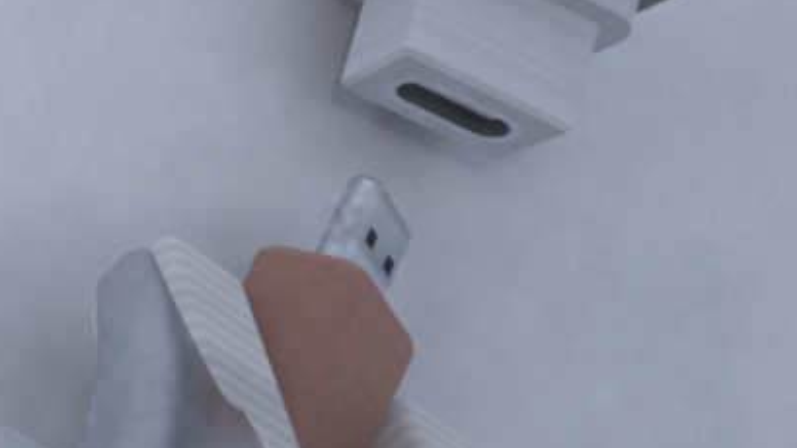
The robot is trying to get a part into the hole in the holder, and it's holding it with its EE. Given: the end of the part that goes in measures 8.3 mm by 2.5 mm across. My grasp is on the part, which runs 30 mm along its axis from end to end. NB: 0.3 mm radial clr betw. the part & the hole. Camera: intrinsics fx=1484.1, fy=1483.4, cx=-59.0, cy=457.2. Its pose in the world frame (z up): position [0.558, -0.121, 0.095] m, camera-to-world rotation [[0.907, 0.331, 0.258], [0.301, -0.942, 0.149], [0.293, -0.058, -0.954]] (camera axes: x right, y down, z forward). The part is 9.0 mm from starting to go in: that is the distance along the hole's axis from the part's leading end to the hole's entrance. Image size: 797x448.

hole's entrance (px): x=453, y=110
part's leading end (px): x=382, y=206
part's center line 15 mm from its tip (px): x=291, y=402
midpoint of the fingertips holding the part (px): x=282, y=377
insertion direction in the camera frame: [0.30, -0.94, 0.15]
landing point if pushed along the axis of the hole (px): x=416, y=86

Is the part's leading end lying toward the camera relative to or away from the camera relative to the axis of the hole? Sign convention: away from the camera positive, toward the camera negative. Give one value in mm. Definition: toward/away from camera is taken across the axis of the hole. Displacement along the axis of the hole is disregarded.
-2

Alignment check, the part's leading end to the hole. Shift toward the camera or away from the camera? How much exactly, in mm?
away, 2 mm

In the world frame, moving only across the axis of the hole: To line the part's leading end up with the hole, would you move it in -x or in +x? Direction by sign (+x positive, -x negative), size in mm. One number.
4

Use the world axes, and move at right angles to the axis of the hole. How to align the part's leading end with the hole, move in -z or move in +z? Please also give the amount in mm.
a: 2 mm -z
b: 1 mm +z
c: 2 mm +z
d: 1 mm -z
d

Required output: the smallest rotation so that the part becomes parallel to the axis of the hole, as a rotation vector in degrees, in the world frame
[-3, 0, 8]

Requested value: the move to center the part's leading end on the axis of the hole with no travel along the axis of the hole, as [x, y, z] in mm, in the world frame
[3.7, 0.0, -0.7]

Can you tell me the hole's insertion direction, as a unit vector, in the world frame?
[0.00, 1.00, 0.00]

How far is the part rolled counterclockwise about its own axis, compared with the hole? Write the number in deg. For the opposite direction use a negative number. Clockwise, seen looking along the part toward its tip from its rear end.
-36

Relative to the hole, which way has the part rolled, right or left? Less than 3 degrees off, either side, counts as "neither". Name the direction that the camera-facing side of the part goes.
right

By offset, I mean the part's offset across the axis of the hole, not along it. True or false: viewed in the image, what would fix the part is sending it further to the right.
True

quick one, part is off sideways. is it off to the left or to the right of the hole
to the left

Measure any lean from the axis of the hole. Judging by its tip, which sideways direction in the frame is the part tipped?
Right

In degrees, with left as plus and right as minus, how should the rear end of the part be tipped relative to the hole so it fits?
-8°
